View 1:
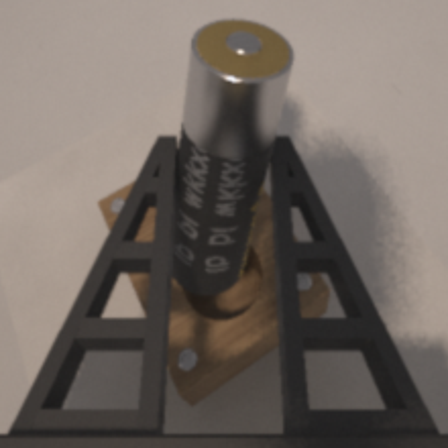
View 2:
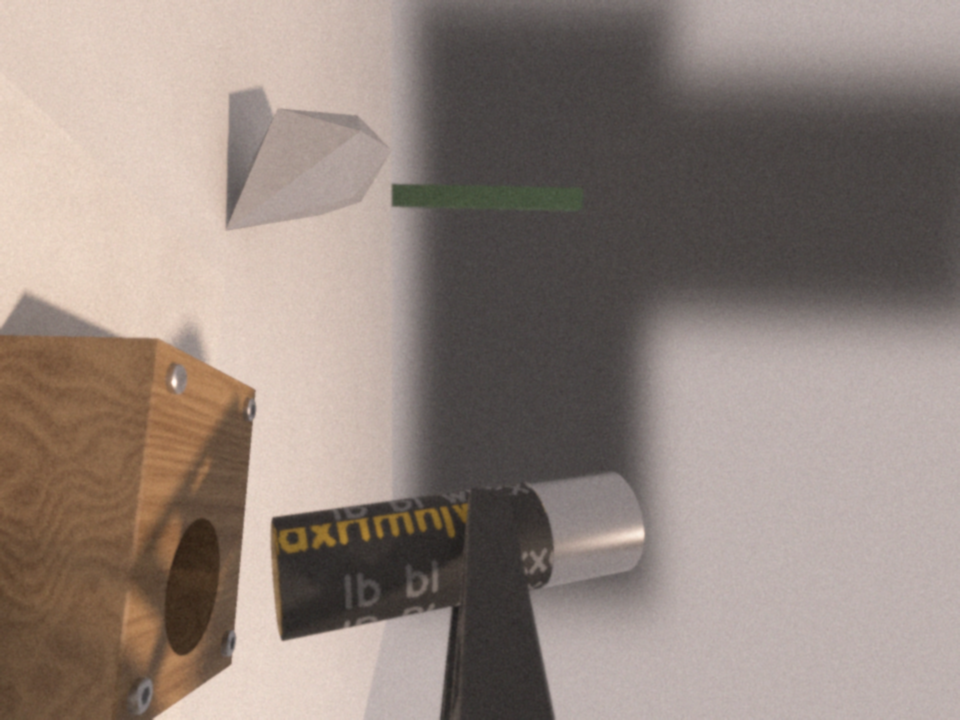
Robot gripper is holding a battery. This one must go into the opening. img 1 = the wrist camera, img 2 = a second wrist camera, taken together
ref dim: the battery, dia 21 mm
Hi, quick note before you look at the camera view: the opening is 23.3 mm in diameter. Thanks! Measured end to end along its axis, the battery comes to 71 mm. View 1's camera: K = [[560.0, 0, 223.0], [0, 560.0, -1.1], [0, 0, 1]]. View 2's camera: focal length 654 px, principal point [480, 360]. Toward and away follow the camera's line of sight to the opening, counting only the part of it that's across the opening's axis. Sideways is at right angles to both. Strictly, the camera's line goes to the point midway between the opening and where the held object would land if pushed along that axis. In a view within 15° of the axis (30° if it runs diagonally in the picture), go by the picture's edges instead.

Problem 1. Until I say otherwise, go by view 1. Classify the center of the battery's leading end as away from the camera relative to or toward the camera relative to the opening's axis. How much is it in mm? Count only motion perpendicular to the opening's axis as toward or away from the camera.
away, 1.2 mm
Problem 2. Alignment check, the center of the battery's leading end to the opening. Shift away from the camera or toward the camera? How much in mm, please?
toward, 1.2 mm
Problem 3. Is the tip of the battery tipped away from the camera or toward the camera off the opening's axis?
toward
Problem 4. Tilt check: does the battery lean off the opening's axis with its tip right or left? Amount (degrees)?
left, 17°
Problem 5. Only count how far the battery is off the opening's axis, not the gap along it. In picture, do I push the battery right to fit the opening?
Yes
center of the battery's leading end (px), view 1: [205, 258]
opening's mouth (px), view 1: [221, 274]
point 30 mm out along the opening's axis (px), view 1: [210, 238]
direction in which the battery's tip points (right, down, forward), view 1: [-0.13, 0.85, 0.52]
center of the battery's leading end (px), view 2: [275, 578]
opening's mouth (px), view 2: [194, 584]
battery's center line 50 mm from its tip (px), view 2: [532, 534]
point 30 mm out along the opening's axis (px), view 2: [363, 586]
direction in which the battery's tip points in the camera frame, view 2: [-0.93, 0.06, -0.36]
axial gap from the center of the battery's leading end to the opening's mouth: 14.8 mm
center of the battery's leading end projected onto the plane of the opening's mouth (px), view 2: [190, 576]
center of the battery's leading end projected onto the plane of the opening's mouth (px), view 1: [211, 274]
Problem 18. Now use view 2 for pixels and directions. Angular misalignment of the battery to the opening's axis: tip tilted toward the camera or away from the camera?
toward
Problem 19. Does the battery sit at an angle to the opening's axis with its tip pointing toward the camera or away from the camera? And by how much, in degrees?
toward, 18°
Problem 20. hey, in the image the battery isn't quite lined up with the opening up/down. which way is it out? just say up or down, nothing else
up
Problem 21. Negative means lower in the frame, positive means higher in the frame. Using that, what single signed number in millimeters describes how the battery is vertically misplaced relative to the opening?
+1.3 mm
